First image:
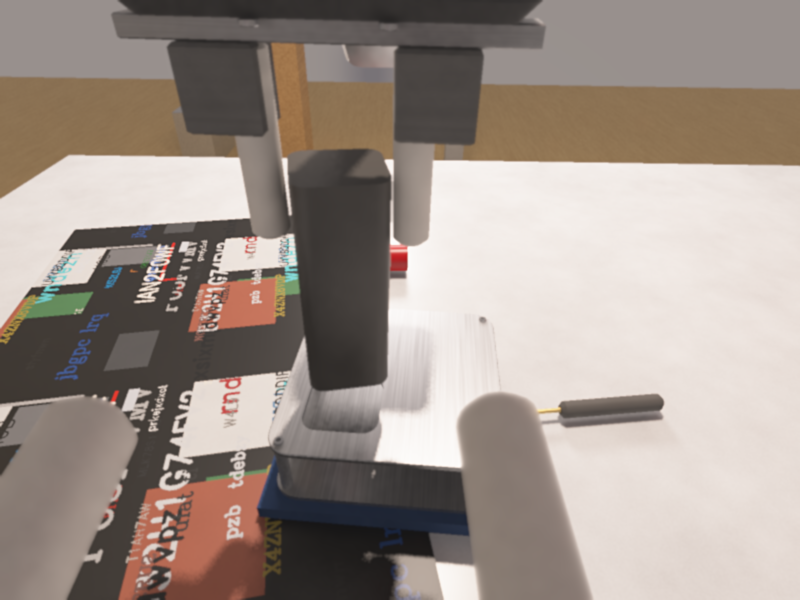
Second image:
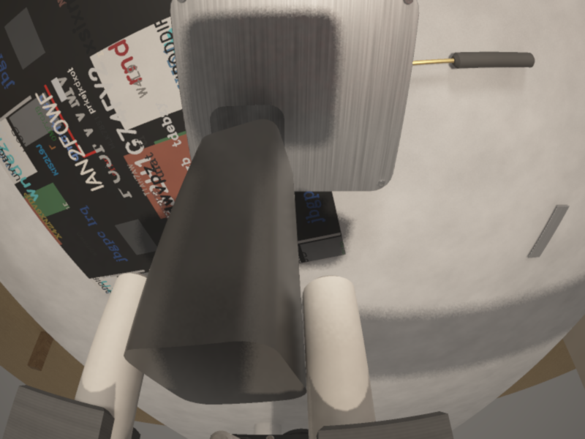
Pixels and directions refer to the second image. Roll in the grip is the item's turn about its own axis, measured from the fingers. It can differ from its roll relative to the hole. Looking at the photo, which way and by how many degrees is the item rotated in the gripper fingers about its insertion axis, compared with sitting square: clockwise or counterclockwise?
counterclockwise, 15°
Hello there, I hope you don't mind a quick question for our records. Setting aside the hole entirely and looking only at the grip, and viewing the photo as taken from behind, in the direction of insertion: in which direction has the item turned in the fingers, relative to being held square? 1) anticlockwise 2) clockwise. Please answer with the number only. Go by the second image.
1
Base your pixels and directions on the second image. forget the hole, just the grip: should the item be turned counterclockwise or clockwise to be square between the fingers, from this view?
clockwise
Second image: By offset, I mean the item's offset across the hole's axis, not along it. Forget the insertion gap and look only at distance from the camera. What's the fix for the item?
Move it away from the camera.
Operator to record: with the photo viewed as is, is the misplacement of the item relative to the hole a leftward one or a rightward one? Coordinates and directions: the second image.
Rightward
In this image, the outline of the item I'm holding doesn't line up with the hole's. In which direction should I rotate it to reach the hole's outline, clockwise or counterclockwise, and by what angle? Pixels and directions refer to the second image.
Clockwise, 15°.
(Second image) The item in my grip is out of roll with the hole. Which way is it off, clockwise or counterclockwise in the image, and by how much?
Counterclockwise, by 15°.
